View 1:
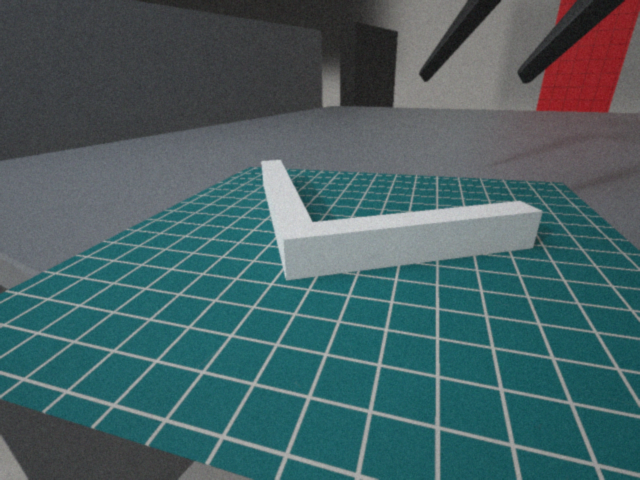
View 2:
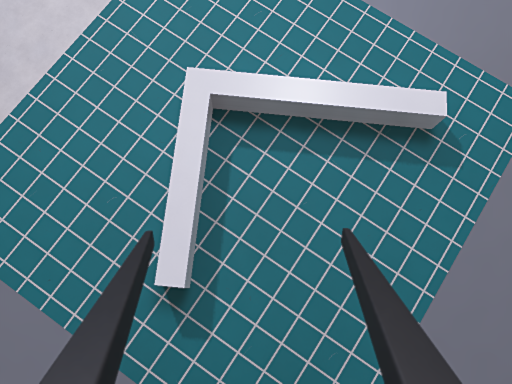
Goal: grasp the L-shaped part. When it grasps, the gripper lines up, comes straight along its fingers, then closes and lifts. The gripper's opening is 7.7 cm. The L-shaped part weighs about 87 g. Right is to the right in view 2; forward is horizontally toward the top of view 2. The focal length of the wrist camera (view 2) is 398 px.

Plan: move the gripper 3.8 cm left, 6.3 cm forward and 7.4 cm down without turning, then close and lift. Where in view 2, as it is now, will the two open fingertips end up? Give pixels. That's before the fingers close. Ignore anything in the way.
[126, 150] and [249, 149]

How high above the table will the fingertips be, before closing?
0.9 cm

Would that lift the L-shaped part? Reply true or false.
true
